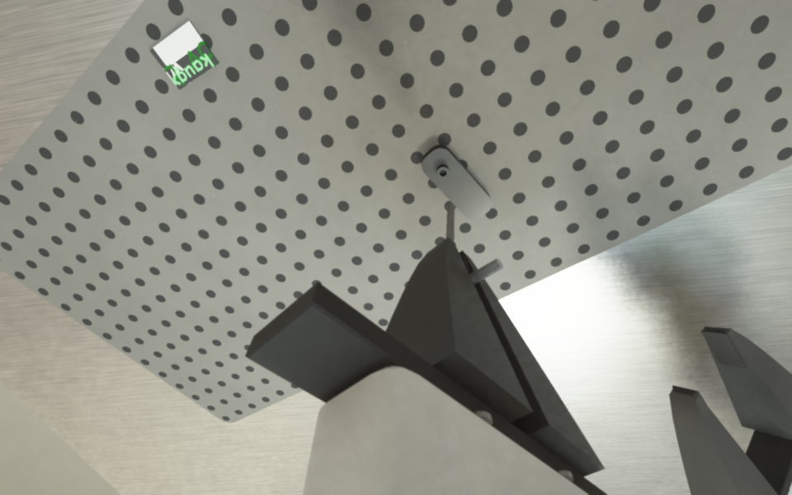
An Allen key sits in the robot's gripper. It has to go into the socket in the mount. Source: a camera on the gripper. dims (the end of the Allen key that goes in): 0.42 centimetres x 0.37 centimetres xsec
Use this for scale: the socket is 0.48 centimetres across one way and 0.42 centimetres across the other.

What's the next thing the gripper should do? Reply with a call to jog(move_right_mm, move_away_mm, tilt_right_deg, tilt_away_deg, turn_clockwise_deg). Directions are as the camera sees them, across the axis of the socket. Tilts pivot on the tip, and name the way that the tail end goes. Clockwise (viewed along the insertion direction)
jog(-1.6, -3.4, 5, -3, 0)
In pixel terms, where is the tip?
(451, 206)
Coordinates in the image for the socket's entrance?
(443, 173)
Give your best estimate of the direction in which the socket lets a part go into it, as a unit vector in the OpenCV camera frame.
[0.06, -0.52, 0.85]
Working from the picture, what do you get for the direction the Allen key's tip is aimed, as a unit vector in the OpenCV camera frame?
[0.13, -0.58, 0.80]
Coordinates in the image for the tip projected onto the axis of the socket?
(447, 201)
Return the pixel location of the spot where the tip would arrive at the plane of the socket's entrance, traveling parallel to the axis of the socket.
(446, 177)
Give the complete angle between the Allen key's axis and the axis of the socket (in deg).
6 deg
